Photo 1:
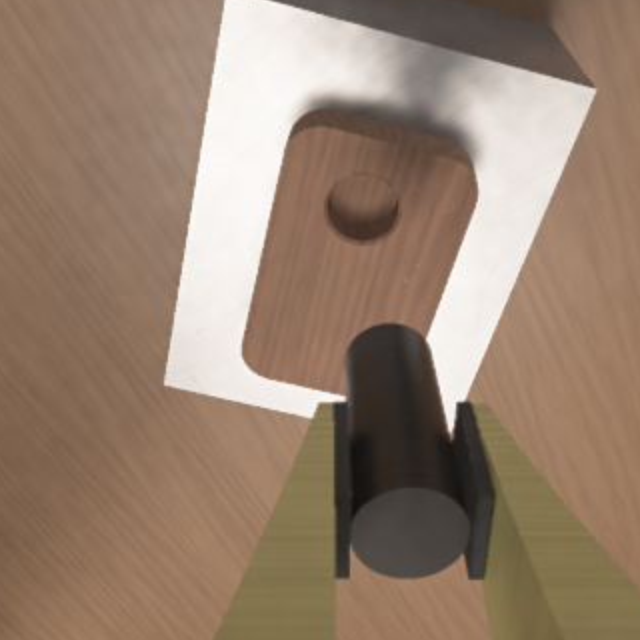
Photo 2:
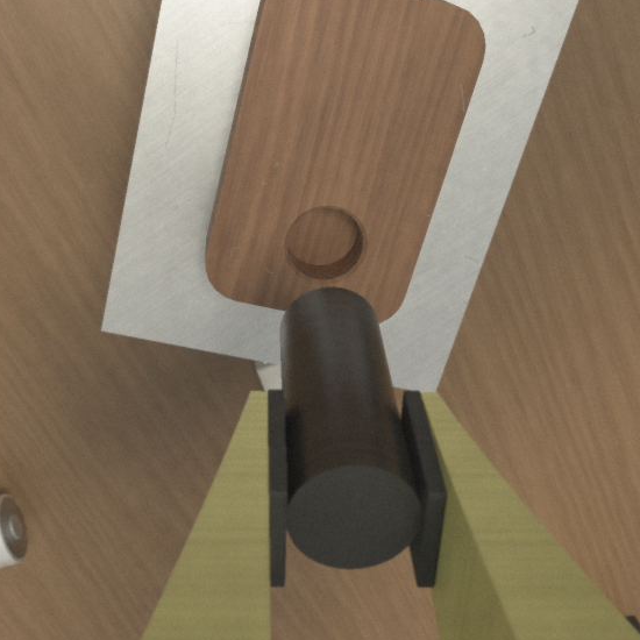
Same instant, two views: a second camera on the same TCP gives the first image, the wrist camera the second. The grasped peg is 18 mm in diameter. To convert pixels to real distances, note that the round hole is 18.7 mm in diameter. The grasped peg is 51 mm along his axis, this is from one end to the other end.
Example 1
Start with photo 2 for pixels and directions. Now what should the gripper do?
Tilt the grasped peg's back end 4 deg right and 3 deg toward the camera, pivoting on its tip. Move the grasped peg 0.0046 m right and 0.0076 m away from the camera. Then push it straight in.
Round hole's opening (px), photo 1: (362,210)
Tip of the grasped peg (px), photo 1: (388,362)
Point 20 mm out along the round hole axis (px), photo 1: (360,244)
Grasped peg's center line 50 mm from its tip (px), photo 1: (409,531)
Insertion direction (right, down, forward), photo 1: [0.05, -0.56, 0.83]
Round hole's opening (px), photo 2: (326,245)
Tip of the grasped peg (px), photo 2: (329,331)
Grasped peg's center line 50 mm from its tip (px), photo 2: (352,514)
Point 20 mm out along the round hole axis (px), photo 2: (336,276)
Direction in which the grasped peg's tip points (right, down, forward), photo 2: [0.00, -0.50, 0.87]
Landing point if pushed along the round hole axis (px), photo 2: (299,223)
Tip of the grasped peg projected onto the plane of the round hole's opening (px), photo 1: (387,231)
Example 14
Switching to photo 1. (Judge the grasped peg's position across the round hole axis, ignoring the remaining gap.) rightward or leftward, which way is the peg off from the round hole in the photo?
rightward
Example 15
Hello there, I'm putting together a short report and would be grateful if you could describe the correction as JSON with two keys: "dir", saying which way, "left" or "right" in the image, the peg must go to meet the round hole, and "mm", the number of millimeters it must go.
{"dir": "left", "mm": 6.6}
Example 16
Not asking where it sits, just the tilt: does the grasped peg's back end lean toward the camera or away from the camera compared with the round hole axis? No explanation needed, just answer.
Toward
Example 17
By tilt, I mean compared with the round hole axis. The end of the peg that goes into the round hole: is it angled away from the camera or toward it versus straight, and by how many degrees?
Away from the camera, 4°
